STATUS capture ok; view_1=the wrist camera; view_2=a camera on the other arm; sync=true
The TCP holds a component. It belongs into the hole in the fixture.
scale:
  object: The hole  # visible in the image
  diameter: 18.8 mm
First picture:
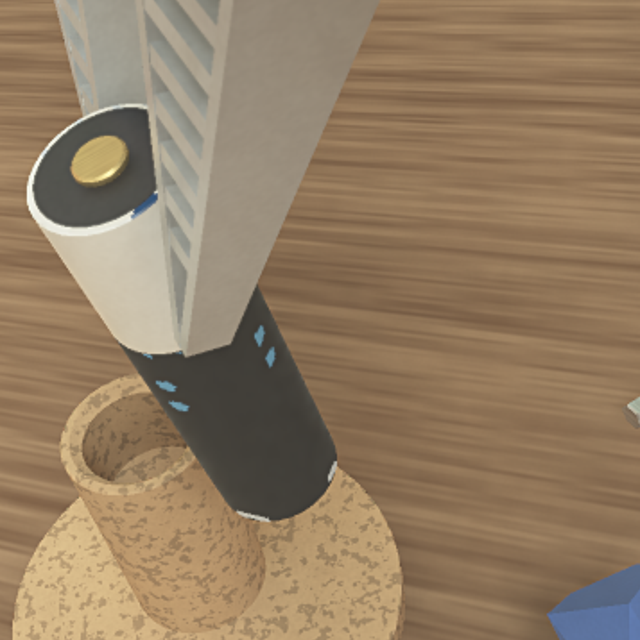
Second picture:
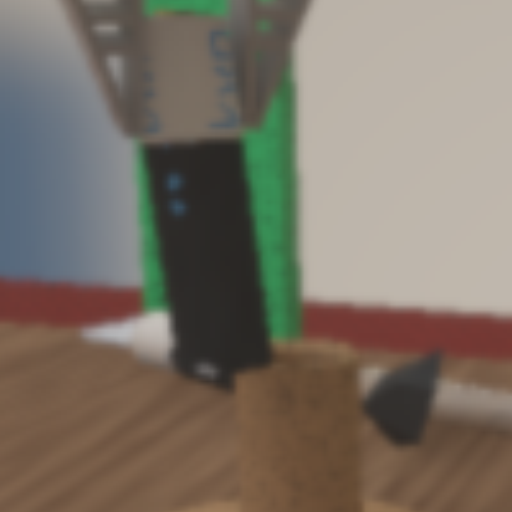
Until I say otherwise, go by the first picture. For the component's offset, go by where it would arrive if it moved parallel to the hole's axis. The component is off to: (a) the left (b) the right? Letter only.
b
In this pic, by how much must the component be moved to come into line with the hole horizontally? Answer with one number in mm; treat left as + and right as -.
+18.5 mm
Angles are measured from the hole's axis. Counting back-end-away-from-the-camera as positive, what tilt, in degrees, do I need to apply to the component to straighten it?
4 degrees
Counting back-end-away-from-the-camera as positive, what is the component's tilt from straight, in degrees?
-4 degrees
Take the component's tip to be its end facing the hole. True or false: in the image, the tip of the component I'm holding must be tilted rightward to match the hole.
False
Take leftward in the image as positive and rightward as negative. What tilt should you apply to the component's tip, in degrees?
7°
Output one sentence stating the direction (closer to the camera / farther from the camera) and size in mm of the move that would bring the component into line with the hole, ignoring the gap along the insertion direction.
Move it 20.3 mm farther from the camera.
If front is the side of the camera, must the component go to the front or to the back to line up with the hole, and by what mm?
To the back, 20.3 mm.
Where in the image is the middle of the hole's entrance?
[133, 430]
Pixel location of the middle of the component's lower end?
[277, 468]
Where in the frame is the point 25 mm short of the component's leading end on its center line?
[223, 375]
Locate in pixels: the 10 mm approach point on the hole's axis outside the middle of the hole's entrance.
[115, 390]
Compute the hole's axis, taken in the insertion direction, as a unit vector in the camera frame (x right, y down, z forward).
[0.27, 0.57, 0.77]
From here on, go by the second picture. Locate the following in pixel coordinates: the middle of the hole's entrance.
[297, 352]
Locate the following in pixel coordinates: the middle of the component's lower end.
[226, 368]
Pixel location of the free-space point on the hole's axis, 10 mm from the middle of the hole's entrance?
[296, 305]
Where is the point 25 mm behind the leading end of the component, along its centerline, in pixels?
[206, 238]
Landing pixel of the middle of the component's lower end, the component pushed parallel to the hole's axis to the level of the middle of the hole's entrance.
[227, 381]
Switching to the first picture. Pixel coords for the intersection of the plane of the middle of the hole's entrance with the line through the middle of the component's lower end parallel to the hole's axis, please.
[280, 478]
